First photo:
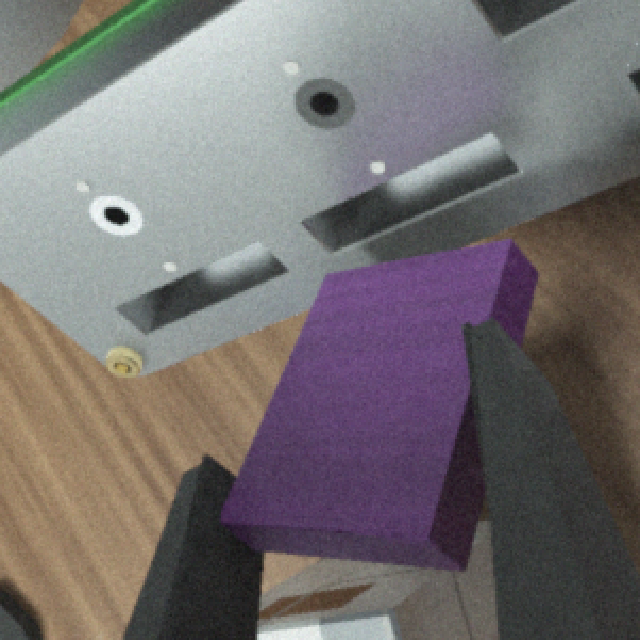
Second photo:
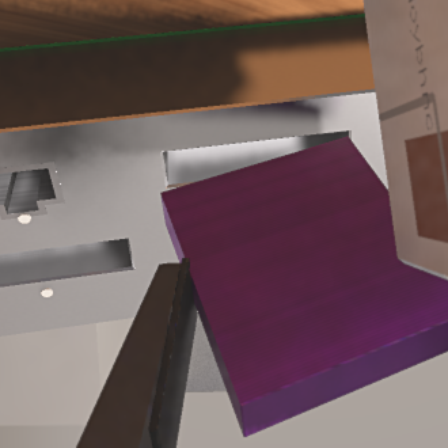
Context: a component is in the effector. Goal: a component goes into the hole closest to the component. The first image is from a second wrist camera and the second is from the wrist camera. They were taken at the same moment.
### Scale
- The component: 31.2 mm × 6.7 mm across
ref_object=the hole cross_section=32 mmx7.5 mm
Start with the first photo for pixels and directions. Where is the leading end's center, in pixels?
(425,272)
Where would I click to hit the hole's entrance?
(406,198)
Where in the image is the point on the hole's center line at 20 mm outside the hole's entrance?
(393,307)
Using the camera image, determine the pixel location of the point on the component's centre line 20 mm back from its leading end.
(378,405)
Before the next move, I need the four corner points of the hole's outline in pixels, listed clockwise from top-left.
(302,222), (491,134), (520,173), (333,254)
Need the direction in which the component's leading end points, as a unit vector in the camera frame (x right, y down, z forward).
[0.34, -0.69, 0.64]
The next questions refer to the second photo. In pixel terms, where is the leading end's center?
(258,178)
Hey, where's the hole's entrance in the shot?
(258,159)
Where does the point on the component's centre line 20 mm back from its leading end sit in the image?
(309,270)
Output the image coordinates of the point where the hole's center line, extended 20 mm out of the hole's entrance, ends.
(271,246)
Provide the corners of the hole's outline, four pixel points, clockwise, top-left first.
(162,153), (349,132), (348,164), (167,186)
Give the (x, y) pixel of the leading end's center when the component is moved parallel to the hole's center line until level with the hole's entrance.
(253,137)
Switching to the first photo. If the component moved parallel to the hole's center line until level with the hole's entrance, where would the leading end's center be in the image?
(430,220)
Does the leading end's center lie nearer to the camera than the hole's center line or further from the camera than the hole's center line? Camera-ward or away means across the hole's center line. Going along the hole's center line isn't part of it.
further
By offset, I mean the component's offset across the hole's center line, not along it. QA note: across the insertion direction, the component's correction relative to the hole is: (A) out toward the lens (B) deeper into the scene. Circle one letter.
A
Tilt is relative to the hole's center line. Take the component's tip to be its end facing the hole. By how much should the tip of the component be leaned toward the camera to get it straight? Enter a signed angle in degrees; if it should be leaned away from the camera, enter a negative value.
-9.0°
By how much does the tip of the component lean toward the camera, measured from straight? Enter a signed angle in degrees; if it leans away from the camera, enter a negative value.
9.0°
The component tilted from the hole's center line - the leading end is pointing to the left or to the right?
right
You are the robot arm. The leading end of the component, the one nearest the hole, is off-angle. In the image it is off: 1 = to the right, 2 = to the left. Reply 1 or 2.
1
